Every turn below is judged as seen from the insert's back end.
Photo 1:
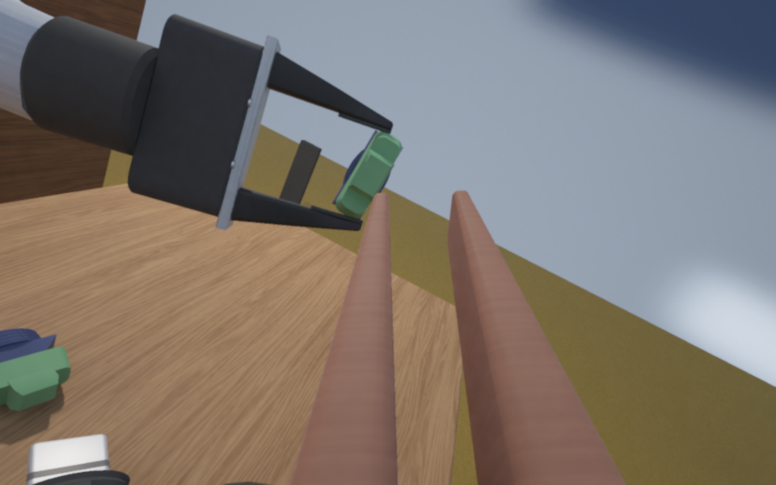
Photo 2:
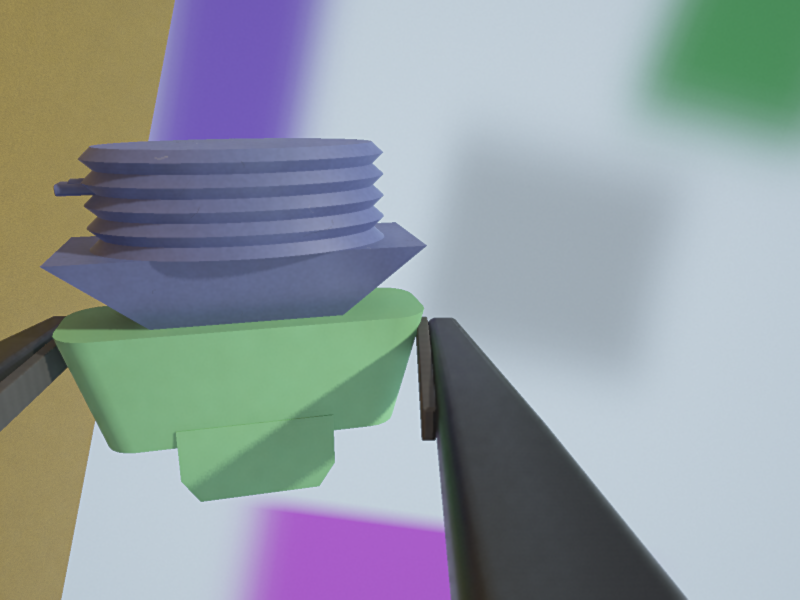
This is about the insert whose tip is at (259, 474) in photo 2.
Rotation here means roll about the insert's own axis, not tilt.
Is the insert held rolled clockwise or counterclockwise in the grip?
counterclockwise
